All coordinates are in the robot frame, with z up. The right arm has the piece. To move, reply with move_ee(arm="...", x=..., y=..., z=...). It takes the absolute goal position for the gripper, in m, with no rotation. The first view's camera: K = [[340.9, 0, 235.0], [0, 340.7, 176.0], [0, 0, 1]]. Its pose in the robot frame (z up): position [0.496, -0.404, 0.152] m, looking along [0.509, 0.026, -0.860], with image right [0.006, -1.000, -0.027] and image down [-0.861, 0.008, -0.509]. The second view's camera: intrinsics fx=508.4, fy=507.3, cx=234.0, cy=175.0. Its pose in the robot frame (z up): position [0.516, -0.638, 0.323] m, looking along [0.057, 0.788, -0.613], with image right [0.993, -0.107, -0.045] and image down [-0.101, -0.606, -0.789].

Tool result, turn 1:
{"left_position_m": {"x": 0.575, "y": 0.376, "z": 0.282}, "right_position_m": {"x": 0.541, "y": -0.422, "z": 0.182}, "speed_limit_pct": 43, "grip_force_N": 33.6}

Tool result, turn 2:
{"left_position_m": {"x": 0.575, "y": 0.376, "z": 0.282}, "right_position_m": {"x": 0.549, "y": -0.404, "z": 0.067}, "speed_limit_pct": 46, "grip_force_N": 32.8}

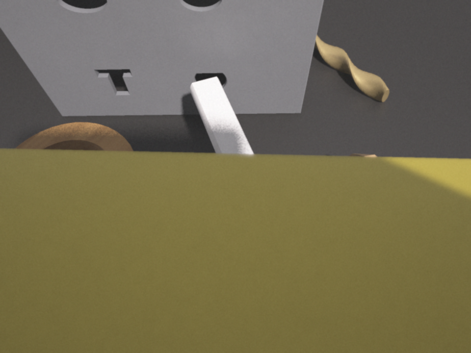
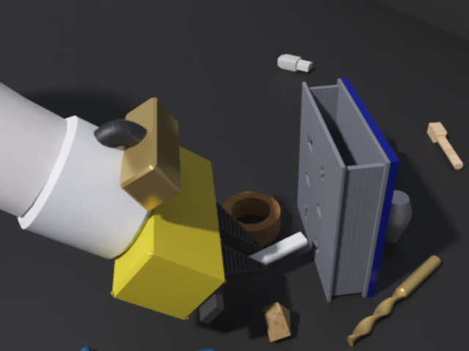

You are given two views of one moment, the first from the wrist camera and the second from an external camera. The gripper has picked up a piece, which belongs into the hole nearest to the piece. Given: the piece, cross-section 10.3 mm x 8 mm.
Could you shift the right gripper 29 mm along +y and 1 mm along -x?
move_ee(arm="right", x=0.548, y=-0.375, z=0.067)
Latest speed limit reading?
46%
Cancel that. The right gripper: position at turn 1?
{"x": 0.541, "y": -0.422, "z": 0.182}
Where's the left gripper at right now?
{"x": 0.575, "y": 0.376, "z": 0.282}
